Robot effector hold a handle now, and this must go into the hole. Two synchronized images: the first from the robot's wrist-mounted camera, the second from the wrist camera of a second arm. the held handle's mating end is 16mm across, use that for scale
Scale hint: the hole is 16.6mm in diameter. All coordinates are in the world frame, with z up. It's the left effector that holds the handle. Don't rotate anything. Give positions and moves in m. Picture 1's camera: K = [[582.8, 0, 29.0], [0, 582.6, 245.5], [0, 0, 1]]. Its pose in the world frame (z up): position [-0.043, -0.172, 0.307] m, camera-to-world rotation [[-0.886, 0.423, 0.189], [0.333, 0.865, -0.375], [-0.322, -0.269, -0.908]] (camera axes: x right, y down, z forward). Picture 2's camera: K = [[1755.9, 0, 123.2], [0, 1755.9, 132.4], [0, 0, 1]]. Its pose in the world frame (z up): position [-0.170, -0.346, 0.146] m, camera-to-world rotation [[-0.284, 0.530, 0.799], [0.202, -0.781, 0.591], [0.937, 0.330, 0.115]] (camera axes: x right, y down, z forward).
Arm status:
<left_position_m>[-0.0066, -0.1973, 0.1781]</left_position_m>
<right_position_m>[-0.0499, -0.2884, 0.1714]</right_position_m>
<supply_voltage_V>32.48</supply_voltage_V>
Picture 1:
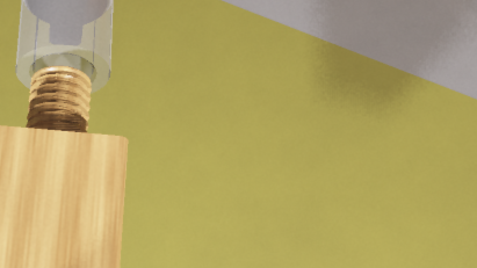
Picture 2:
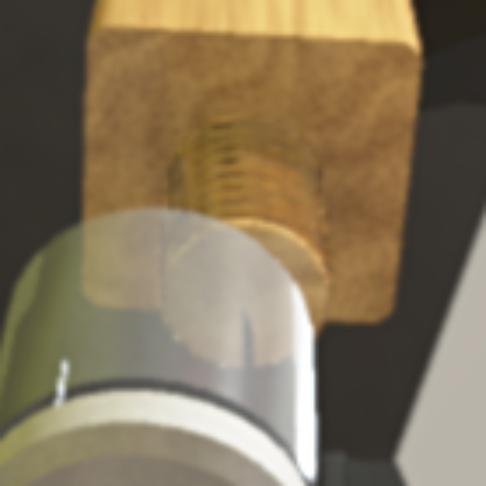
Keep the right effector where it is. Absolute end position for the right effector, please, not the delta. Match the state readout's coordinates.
[-0.0499, -0.2884, 0.1714]
